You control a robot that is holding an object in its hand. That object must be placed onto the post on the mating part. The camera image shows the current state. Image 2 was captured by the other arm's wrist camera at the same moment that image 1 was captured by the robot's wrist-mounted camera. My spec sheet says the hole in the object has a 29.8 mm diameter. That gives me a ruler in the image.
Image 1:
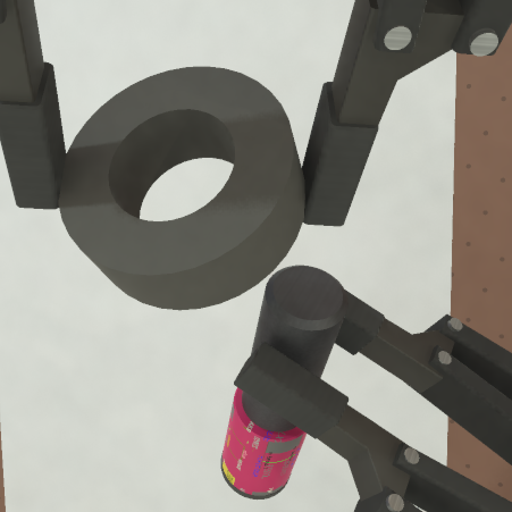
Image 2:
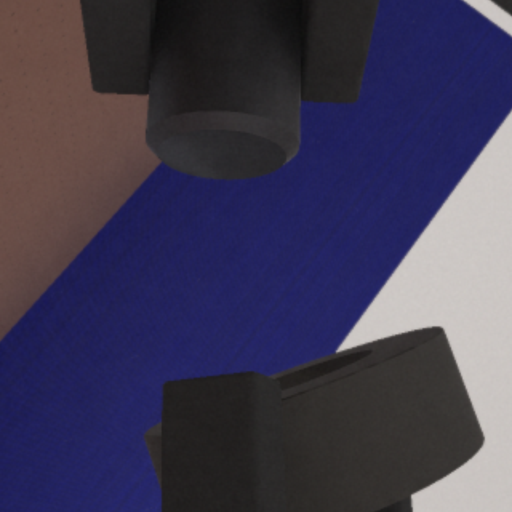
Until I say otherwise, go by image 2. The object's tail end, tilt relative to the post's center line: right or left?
right

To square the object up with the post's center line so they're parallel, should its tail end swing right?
no

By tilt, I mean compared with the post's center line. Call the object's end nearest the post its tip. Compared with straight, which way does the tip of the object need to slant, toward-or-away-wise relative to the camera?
Away from the camera

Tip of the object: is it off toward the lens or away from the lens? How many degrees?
Toward the lens, 13°

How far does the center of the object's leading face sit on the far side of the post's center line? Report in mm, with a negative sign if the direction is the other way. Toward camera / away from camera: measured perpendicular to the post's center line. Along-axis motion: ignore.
31

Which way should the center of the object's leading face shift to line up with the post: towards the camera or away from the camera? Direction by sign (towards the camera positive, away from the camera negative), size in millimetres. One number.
31

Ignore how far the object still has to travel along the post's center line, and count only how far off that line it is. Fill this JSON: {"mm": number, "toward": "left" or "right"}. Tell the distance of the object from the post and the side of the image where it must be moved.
{"mm": 13, "toward": "left"}

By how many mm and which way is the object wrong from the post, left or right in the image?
13 mm right
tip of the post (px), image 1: (307, 292)
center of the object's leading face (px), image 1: (195, 207)
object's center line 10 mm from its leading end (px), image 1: (183, 185)
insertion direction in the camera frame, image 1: [-0.07, 0.65, 0.76]
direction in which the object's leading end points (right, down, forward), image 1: [0.28, 0.42, 0.86]
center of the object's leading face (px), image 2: (293, 378)
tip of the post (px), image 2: (222, 156)
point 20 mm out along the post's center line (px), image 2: (215, 281)
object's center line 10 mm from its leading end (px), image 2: (312, 433)
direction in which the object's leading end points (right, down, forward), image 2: [-0.33, -0.93, 0.13]
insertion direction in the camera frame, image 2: [0.03, -0.94, 0.35]
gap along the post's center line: 29 mm
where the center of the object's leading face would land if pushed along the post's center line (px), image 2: (295, 222)
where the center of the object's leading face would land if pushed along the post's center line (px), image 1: (189, 282)

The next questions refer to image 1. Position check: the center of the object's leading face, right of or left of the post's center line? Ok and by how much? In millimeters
33 mm left

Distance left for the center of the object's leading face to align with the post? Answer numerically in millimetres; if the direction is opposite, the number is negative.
-33
